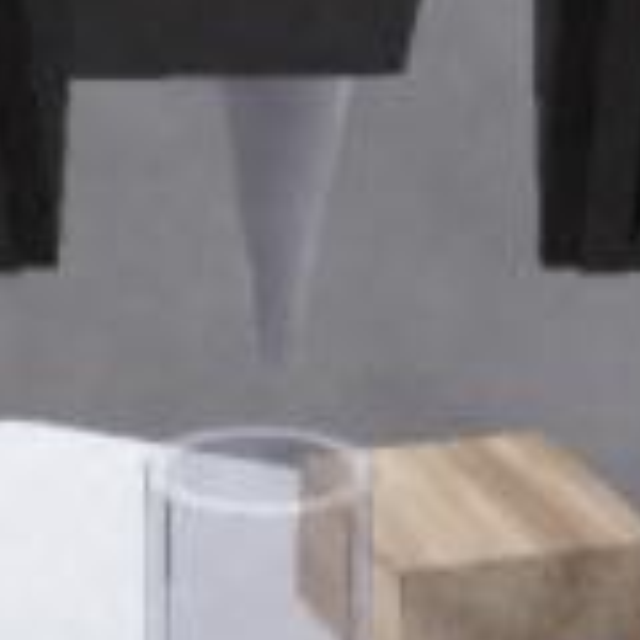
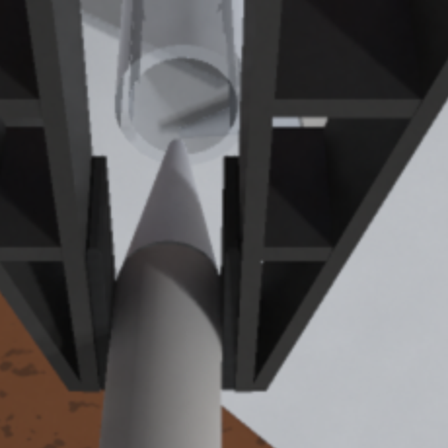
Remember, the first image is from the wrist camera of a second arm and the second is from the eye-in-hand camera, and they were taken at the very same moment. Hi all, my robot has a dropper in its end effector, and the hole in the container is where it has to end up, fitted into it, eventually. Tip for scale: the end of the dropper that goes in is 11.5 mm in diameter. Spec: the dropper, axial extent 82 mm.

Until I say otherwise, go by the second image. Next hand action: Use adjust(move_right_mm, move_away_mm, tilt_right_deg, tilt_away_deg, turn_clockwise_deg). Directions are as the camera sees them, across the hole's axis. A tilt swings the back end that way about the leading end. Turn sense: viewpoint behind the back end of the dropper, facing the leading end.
adjust(0.7, -0.6, 2, -1, 0)
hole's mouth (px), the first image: (260, 469)
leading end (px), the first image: (272, 365)
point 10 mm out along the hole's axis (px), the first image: (262, 349)
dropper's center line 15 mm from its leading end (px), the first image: (280, 180)
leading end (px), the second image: (177, 146)
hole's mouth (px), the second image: (182, 107)
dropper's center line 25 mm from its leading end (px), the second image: (170, 266)
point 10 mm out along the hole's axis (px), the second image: (182, 148)
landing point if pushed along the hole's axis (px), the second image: (177, 111)
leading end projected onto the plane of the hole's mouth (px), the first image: (270, 471)

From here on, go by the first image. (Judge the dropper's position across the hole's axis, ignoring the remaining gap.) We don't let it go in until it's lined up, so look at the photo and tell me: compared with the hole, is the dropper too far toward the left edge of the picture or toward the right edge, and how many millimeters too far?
Toward the right edge, 0.8 mm
